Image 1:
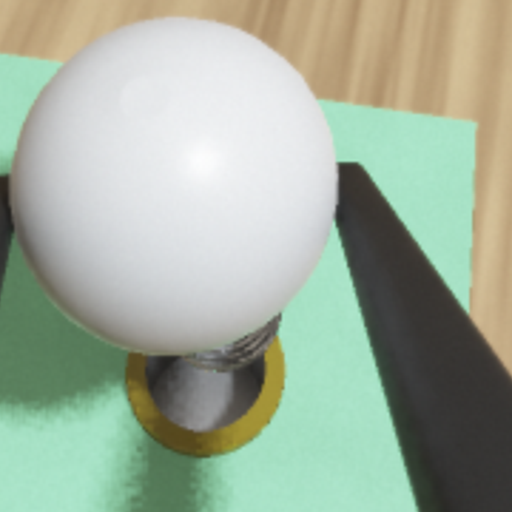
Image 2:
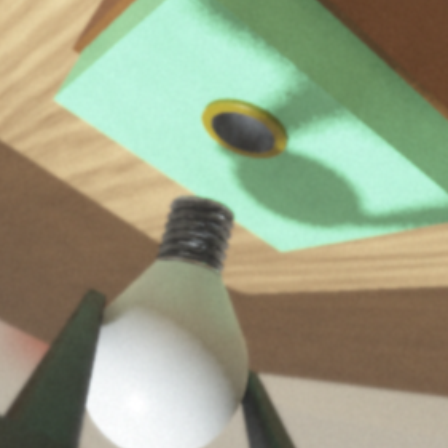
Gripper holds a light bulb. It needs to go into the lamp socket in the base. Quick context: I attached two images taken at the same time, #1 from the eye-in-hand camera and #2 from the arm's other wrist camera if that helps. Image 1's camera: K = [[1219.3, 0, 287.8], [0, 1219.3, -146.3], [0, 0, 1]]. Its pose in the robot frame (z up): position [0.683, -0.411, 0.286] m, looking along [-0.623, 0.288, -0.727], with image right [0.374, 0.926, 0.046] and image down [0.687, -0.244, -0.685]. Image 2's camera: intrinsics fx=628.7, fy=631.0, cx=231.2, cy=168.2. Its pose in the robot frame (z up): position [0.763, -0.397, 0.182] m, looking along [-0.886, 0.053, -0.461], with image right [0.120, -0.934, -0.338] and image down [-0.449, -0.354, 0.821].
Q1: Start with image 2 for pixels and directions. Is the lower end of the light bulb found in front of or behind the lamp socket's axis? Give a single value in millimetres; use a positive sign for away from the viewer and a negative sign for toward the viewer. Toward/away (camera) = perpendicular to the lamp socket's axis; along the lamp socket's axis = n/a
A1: -2.9
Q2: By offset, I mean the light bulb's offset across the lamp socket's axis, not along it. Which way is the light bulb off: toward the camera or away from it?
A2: Toward the camera, 2.9 mm.
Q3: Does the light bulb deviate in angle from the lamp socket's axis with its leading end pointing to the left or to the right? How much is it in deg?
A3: 9 deg left
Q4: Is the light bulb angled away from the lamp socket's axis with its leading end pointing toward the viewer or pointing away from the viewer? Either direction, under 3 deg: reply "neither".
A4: neither
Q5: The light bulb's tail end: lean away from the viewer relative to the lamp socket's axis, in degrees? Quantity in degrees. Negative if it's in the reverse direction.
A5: 2
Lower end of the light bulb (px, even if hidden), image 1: [223, 312]
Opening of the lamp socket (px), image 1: [205, 367]
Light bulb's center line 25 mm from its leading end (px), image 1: [194, 233]
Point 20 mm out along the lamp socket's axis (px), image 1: [205, 314]
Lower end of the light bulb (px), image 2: [203, 208]
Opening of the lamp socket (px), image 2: [242, 133]
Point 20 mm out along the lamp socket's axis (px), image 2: [217, 194]
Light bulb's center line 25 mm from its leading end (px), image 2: [179, 306]
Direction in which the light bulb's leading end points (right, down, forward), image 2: [0.20, -0.88, 0.43]
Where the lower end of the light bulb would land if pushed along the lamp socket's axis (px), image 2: [238, 125]
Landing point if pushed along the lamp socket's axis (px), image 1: [222, 382]
